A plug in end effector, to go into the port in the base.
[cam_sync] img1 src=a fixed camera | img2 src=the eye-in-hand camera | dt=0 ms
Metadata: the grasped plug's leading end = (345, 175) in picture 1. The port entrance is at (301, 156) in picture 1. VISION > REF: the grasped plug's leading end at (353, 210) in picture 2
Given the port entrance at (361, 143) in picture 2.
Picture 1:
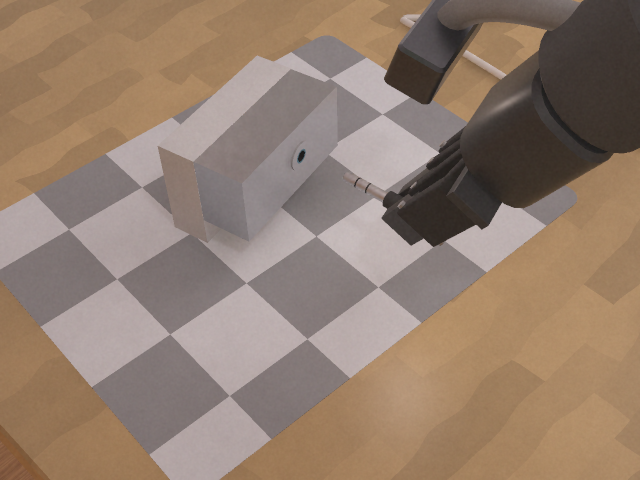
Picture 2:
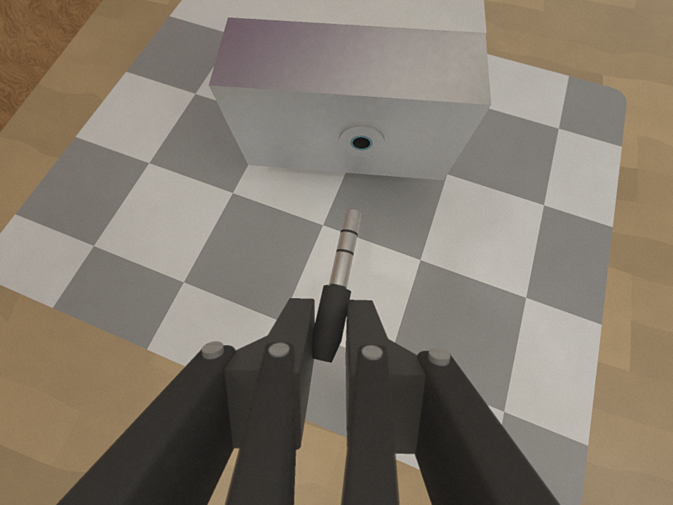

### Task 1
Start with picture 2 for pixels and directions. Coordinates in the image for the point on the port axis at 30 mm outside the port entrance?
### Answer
(356, 210)

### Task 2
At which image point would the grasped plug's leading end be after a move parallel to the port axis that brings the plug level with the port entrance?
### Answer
(359, 142)

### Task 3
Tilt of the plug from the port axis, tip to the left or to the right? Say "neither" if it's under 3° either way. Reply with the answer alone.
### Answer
right

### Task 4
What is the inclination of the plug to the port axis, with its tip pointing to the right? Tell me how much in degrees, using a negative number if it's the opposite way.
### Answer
6.6

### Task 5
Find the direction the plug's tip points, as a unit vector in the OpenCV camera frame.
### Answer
[0.21, -0.93, 0.29]

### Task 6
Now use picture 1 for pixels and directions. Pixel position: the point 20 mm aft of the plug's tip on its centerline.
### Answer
(373, 191)

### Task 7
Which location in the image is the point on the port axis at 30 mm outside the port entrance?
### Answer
(345, 174)

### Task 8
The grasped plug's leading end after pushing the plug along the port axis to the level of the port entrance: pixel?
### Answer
(300, 156)

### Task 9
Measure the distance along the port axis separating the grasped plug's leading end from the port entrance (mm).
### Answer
30.2

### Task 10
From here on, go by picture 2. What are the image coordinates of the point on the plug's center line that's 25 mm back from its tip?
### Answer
(340, 274)

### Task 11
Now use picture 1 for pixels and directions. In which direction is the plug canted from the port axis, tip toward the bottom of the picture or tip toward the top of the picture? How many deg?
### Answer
5.0° up

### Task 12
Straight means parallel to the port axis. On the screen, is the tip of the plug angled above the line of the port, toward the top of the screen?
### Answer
Yes
